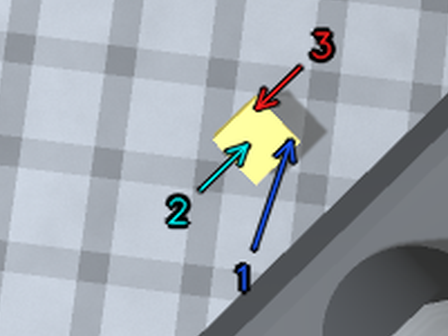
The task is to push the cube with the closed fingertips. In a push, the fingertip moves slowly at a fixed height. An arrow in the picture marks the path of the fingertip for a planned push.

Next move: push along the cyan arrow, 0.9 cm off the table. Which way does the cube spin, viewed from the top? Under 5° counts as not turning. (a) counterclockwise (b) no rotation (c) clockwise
b
